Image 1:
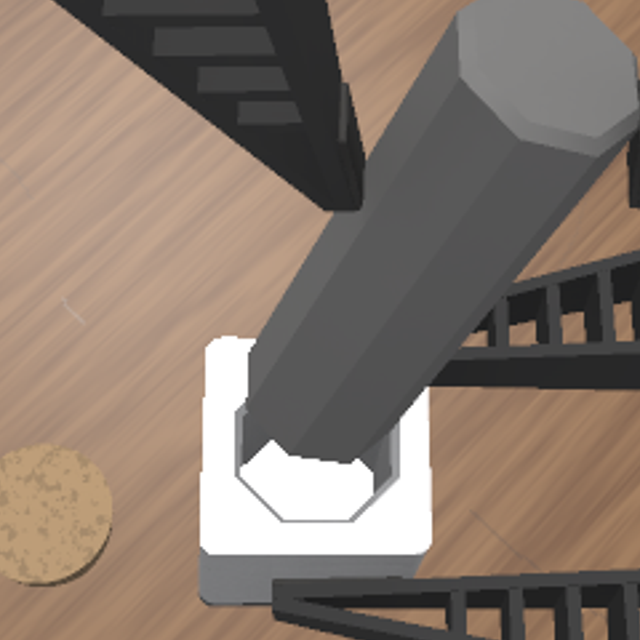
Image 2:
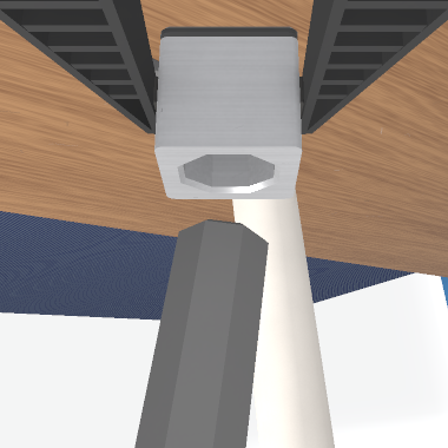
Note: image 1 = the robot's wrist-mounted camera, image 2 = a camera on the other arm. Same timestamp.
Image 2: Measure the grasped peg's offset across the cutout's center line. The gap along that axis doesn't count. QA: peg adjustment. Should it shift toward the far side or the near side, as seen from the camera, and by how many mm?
Near side, 1.1 mm

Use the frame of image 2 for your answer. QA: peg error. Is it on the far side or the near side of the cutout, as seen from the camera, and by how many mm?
Far side, 1.1 mm

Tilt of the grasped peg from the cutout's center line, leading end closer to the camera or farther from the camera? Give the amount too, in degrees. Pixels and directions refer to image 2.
farther, 14°

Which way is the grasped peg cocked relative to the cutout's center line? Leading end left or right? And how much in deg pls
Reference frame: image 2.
right, 7°

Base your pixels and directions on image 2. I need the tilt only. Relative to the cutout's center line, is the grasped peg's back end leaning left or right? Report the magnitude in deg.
left, 7°
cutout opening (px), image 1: [317, 443]
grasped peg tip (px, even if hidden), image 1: [316, 396]
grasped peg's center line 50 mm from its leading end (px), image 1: [492, 150]
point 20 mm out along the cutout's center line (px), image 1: [330, 384]
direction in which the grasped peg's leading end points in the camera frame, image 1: [-0.41, 0.52, 0.75]
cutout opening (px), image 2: [229, 175]
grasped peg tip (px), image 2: [223, 242]
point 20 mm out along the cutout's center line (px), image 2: [228, 272]
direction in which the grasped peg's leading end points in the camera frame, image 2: [0.12, -0.78, 0.61]
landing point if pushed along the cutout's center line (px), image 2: [224, 177]
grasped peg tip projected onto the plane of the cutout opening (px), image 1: [309, 436]

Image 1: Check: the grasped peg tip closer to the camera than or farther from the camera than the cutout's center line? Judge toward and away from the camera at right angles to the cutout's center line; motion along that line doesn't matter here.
farther

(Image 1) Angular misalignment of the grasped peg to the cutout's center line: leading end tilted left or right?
left

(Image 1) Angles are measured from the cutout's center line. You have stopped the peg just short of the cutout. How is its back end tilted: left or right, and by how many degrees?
Right, 13°
